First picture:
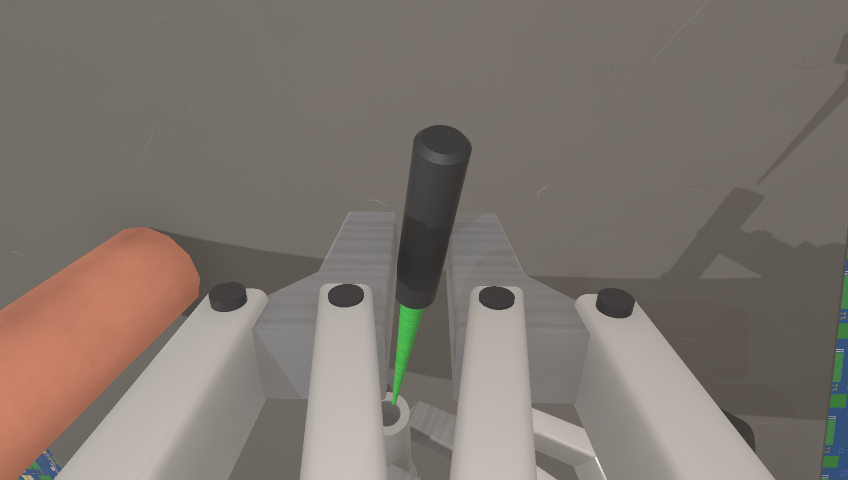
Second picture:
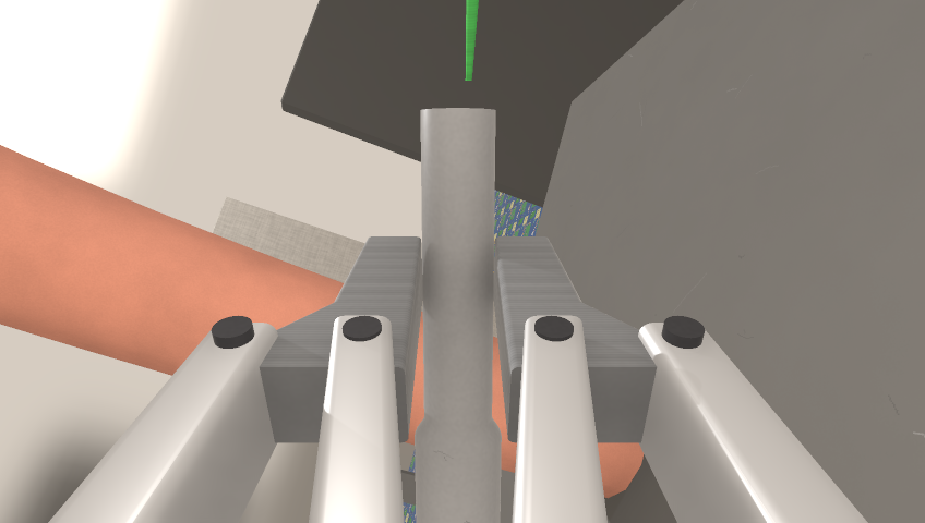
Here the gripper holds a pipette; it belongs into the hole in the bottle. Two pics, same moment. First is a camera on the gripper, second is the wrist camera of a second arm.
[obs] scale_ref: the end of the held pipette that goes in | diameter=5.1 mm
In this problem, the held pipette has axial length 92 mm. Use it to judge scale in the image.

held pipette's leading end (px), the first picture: (393, 403)
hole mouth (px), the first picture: (387, 413)
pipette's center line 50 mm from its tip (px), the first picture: (413, 301)
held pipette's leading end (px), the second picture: (468, 80)
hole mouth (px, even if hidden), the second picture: (458, 110)
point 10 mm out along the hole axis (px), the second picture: (458, 46)
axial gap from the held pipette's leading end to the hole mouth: 4.5 mm
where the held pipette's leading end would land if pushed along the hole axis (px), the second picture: (468, 110)
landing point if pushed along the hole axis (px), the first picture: (394, 409)
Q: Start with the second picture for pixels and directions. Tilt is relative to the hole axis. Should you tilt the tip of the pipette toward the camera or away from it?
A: toward
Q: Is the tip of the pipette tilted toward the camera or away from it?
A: away
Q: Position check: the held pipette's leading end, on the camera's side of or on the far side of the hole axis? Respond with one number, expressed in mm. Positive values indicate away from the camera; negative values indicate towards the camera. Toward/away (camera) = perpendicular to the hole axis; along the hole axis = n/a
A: -1.5
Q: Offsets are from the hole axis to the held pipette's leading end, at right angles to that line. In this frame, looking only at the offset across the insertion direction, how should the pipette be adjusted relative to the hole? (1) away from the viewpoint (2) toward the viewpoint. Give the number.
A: 1
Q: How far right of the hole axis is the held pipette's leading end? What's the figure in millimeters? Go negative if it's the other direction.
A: 1.7
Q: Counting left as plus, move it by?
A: 1.7 mm
